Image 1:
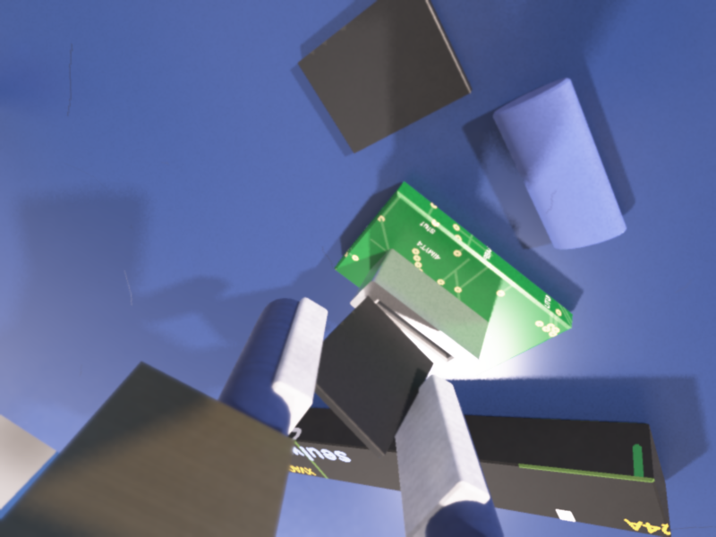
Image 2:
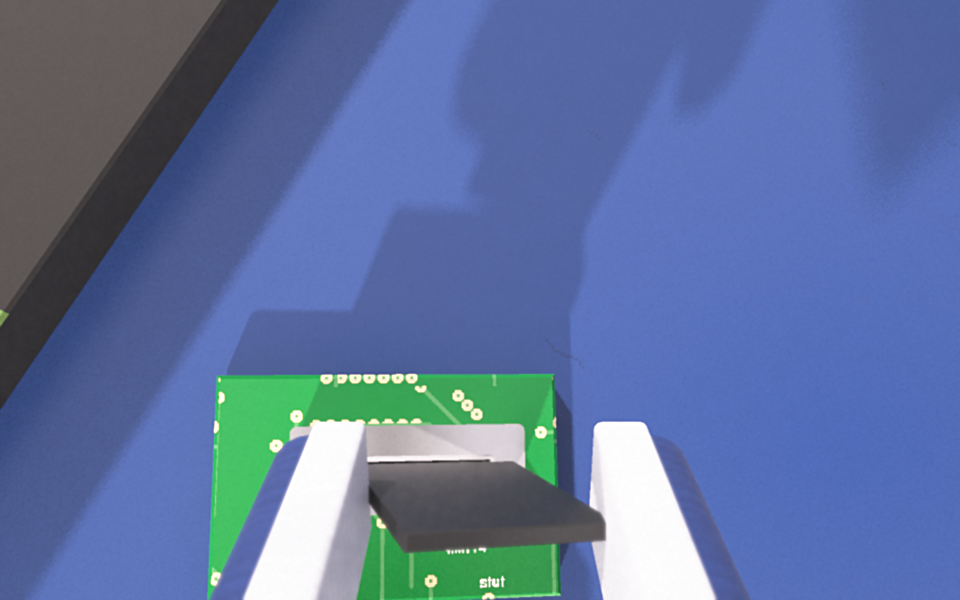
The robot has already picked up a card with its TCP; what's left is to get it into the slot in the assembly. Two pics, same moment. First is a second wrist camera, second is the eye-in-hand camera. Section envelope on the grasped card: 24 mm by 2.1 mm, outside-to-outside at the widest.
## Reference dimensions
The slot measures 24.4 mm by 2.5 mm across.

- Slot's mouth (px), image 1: (413, 331)
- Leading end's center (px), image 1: (398, 330)
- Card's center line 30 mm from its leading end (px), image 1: (343, 406)
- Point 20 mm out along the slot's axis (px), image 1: (386, 394)
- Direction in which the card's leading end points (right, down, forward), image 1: [0.44, -0.38, 0.81]
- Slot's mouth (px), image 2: (409, 469)
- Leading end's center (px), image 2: (435, 469)
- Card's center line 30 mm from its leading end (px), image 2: (508, 531)
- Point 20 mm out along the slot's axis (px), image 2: (416, 476)
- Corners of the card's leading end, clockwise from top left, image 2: (352, 464), (512, 460), (512, 474), (351, 479)
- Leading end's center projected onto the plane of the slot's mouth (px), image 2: (433, 468)
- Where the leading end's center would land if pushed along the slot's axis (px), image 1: (402, 323)
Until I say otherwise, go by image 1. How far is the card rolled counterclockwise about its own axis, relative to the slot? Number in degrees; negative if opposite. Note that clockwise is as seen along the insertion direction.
-1
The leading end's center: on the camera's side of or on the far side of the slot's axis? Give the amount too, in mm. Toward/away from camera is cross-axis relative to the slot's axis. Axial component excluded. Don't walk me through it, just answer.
Camera's side, 1.2 mm
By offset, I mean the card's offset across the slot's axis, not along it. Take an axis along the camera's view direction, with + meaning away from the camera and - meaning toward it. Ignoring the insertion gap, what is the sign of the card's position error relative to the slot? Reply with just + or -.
-
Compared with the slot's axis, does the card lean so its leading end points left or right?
Right
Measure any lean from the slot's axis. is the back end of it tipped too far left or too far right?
left
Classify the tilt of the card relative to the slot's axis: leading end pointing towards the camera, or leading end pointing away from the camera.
Away
